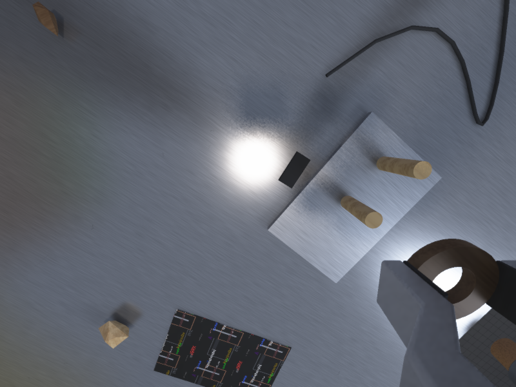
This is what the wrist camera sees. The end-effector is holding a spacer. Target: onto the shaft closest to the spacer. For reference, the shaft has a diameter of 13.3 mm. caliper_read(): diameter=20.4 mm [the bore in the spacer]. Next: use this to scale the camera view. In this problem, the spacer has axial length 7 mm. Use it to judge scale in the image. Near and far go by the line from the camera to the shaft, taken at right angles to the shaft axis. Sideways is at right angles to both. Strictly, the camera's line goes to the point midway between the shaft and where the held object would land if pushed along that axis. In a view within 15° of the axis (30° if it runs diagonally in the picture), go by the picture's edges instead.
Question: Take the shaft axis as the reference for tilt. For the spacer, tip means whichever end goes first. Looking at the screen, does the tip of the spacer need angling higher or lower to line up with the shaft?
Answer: Lower
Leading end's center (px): (440, 275)
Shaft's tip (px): (373, 220)
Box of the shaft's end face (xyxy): [365, 211, 382, 228]
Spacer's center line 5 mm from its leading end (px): (448, 282)
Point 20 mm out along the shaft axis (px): (388, 230)
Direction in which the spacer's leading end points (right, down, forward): [-0.02, -0.30, 0.95]
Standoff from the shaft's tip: 67.1 mm
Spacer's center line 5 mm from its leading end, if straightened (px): (448, 282)
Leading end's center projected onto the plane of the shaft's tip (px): (373, 226)
